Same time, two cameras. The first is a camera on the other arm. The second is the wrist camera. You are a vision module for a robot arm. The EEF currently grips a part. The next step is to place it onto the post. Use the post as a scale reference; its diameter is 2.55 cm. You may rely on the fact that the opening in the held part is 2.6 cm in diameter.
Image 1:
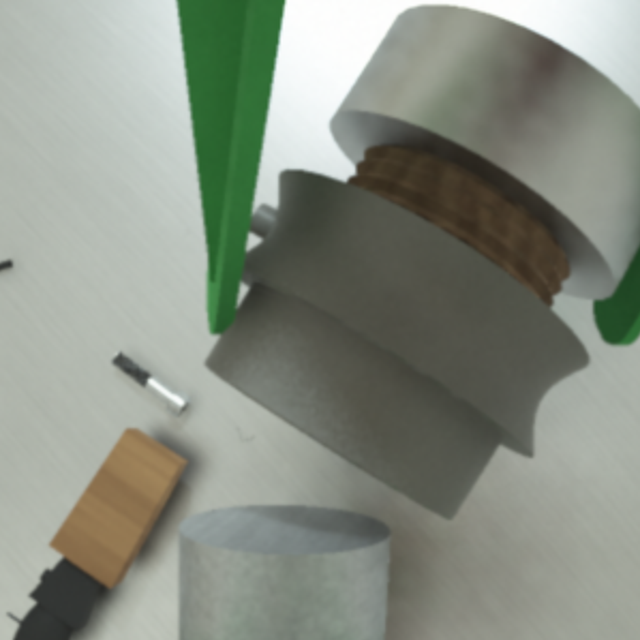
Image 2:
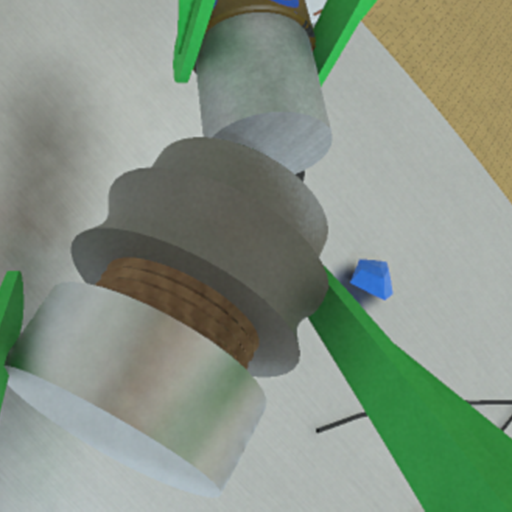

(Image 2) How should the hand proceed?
Tilt the part's tail end 29° to the right and 12° further from the camera, pivoting on its leading end. Shift the part 7.1 mm to the right and 2.6 mm nearer to the camera. Then guide it straight on.
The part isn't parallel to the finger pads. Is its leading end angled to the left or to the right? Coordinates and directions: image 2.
Right
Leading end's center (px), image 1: [328, 441]
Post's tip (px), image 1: [284, 526]
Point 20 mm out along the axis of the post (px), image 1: [287, 359]
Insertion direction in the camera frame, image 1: [0.00, 0.98, 0.18]
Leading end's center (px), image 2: [239, 204]
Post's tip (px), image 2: [268, 149]
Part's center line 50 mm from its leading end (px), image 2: [108, 432]
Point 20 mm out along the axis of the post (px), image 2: [282, 242]
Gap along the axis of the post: 9.7 mm
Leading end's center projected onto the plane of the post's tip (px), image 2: [234, 160]
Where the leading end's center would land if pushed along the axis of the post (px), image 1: [326, 517]
